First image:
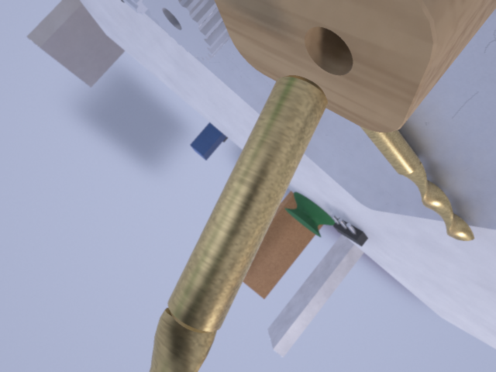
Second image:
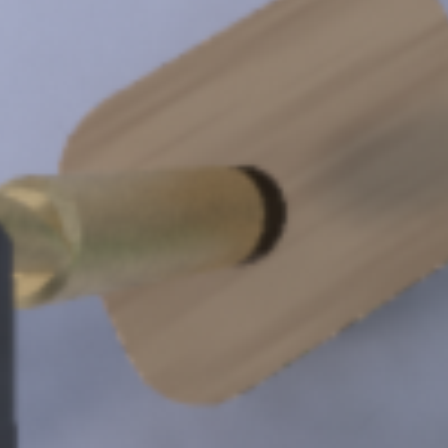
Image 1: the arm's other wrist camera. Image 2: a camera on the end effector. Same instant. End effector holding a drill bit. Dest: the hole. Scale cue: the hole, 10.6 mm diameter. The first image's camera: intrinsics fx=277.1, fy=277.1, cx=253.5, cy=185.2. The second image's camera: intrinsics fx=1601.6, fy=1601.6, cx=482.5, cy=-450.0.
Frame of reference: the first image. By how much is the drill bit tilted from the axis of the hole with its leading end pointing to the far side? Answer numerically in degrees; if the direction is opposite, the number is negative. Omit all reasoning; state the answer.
0
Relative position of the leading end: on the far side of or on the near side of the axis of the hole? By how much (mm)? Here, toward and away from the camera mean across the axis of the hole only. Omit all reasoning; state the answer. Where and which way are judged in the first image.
Far side, 0.3 mm
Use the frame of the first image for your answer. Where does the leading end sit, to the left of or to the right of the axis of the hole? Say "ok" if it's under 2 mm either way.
ok
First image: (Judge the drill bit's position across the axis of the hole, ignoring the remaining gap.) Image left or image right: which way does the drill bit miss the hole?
Image right
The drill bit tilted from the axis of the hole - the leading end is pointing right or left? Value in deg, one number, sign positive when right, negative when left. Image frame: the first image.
-14
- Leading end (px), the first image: (303, 89)
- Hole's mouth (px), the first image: (327, 52)
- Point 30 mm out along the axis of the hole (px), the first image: (222, 177)
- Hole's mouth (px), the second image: (239, 215)
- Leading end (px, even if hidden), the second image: (221, 216)
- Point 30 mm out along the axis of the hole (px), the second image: (200, 230)
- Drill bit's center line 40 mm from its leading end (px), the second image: (48, 238)
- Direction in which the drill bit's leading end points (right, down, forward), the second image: [0.22, 0.33, 0.92]
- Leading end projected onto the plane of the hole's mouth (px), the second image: (231, 212)
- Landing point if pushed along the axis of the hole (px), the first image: (330, 56)
